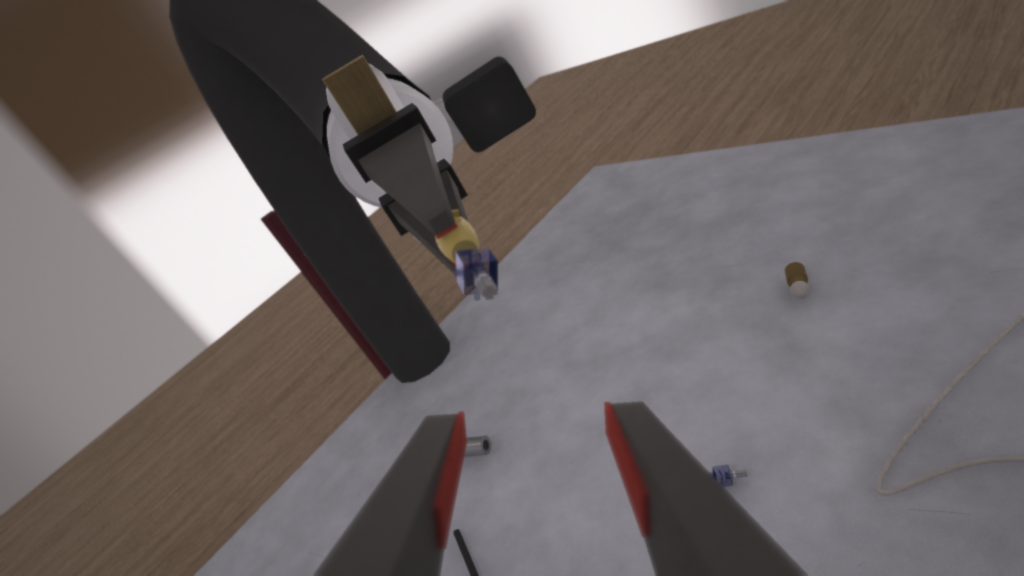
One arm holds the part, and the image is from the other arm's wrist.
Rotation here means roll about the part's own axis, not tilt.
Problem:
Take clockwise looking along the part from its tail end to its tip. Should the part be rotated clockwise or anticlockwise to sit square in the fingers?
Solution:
Clockwise
